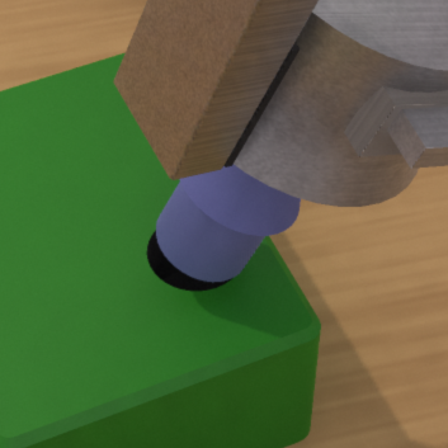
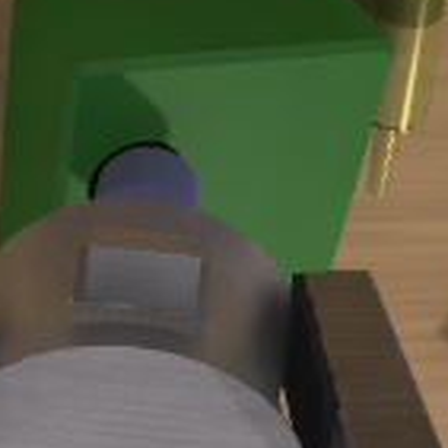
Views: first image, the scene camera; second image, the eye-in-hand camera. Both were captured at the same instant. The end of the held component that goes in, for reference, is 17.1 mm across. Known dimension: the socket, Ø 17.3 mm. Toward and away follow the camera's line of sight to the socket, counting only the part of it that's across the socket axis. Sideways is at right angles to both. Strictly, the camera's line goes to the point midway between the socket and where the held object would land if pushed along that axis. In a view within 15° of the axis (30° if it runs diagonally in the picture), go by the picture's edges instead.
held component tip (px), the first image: (199, 244)
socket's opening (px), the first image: (196, 251)
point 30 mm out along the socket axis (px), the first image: (196, 137)
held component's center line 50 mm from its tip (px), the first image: (330, 40)
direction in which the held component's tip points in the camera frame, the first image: [-0.43, 0.60, 0.67]
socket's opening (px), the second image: (136, 182)
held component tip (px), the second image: (149, 189)
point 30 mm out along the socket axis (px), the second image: (200, 303)
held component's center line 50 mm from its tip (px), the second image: (128, 393)
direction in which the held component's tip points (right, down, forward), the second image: [0.09, -0.51, 0.86]
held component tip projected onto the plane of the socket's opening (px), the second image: (139, 171)
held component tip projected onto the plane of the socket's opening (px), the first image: (199, 261)
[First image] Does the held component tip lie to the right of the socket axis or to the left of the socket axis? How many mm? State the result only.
right, 1 mm
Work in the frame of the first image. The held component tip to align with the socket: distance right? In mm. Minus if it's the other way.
-1
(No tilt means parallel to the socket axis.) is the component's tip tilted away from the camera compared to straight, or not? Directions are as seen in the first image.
no
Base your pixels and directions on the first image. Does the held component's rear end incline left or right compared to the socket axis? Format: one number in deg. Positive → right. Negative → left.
23.4
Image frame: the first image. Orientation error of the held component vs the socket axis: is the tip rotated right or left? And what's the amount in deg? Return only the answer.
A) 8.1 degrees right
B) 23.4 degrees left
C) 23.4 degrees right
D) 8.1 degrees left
B
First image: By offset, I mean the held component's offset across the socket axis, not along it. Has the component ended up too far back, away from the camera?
No
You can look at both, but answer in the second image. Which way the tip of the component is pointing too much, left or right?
It points too much to the right.
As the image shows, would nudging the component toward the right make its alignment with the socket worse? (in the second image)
Yes
